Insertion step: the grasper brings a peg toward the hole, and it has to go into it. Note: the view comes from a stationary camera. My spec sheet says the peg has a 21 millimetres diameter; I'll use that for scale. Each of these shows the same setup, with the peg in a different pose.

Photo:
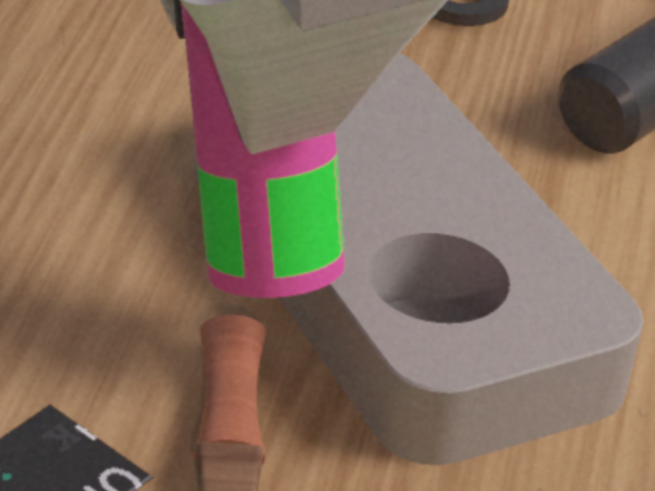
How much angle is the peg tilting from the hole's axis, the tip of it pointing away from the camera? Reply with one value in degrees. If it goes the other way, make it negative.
-16.3
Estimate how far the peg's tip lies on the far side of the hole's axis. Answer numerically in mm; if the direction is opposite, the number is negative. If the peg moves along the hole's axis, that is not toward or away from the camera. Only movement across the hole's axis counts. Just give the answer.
-7.9
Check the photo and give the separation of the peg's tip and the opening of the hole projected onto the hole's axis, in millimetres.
4.2 mm

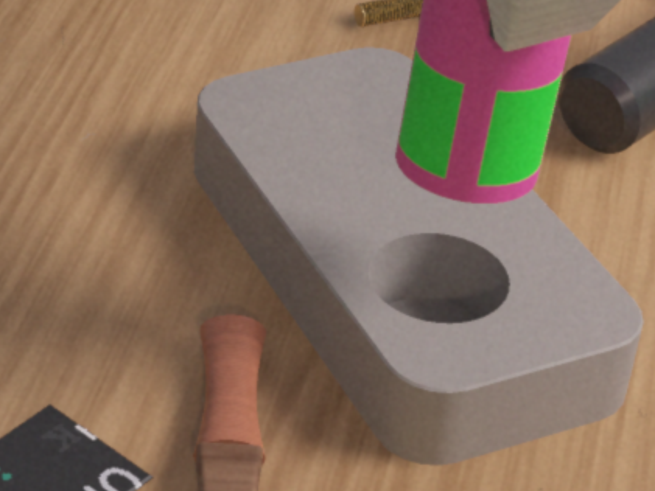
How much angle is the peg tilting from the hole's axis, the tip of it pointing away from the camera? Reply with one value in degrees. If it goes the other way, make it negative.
-5.0
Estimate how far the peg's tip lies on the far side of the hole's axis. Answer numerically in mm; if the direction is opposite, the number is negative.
-2.5
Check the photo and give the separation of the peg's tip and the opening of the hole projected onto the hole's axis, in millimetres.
24.0 mm

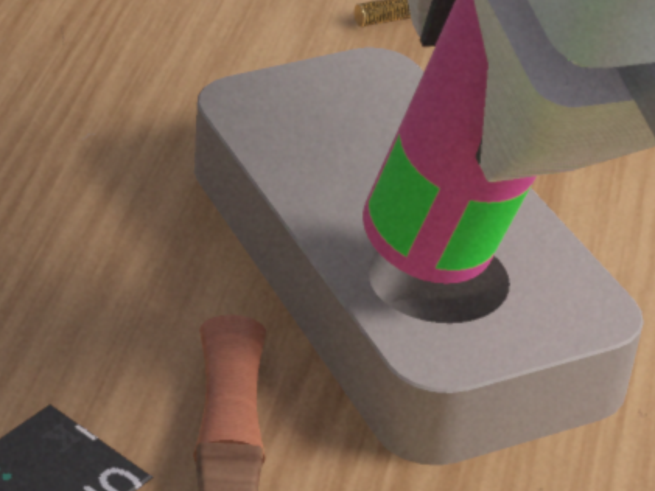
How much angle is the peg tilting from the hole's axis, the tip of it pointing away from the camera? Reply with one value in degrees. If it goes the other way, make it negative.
8.1
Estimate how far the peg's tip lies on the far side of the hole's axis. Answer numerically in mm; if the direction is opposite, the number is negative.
-1.2
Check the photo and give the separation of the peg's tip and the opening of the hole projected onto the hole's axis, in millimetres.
10.0 mm

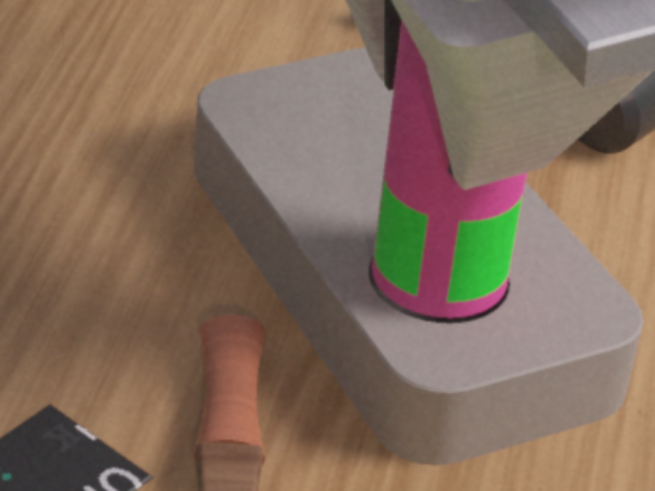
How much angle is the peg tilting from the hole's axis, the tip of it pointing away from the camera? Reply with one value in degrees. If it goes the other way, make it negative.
0.0
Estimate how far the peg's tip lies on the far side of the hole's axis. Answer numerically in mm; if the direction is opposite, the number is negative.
0.0
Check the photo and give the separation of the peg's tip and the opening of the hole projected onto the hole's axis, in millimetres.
0.8 mm

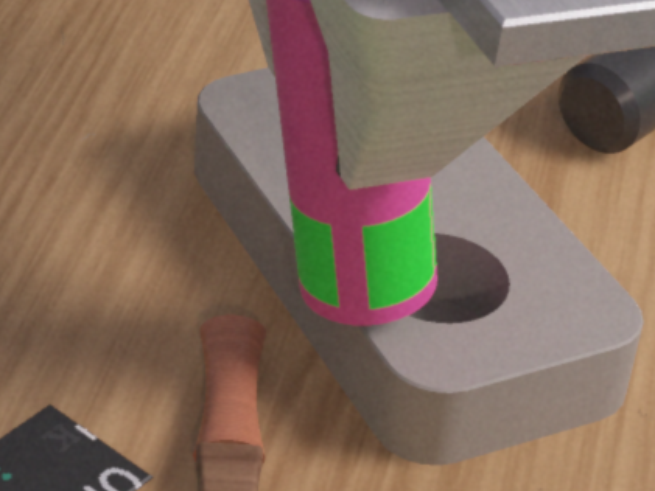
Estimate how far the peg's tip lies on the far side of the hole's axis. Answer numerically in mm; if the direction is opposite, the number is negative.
-6.6
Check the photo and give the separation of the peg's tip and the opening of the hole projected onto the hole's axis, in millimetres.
2.7 mm

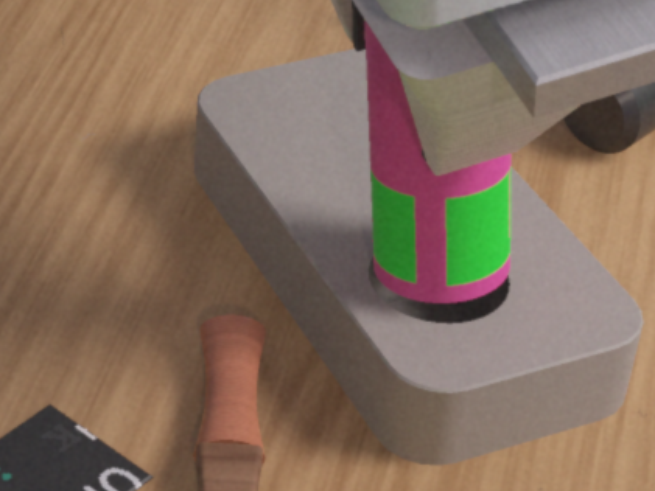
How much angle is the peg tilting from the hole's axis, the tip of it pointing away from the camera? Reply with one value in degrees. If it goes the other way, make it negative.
-4.4
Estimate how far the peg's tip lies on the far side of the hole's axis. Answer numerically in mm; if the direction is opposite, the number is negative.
0.1
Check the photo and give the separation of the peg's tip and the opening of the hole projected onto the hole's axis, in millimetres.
2.6 mm

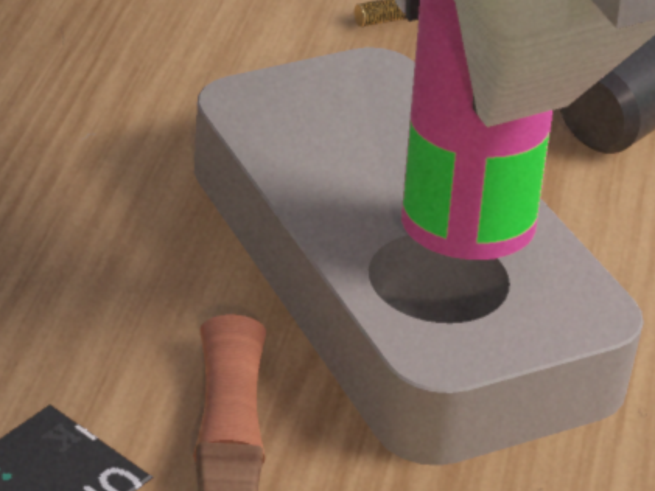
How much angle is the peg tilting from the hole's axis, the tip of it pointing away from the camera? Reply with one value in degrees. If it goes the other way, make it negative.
-3.0
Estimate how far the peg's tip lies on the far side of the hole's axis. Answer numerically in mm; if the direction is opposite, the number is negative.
7.3
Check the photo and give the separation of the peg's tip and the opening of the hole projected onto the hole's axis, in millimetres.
6.3 mm

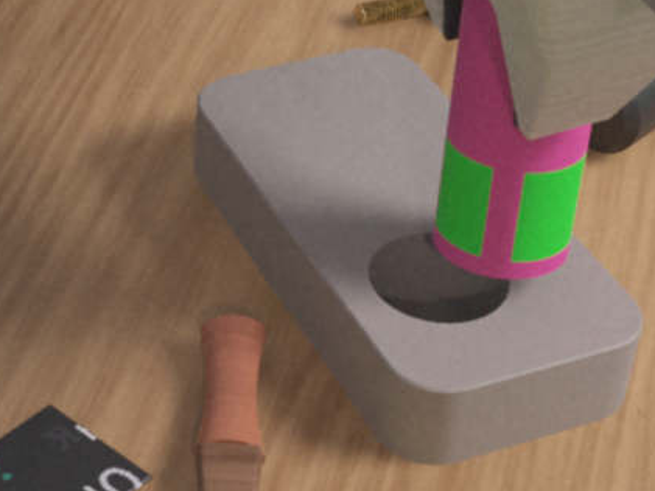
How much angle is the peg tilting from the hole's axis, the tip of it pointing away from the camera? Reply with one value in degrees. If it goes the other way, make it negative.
-6.4
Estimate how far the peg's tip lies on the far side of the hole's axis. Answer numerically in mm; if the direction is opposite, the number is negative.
4.6
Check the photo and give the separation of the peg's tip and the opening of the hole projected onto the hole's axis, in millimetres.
5.2 mm
